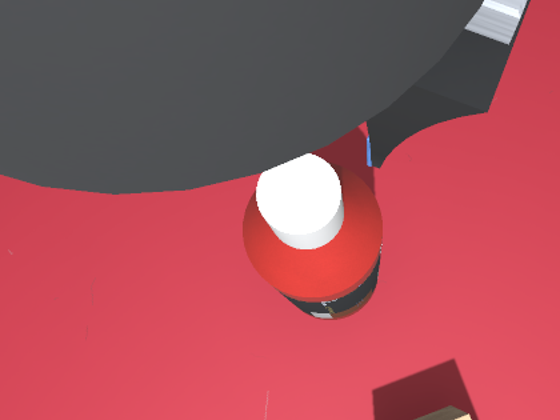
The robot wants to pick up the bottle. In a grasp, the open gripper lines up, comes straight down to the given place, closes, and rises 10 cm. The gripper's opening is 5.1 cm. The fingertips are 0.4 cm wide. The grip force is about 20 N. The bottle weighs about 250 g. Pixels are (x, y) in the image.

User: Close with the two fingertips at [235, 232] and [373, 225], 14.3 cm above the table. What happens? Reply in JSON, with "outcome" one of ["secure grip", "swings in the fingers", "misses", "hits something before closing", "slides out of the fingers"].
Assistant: {"outcome": "secure grip"}
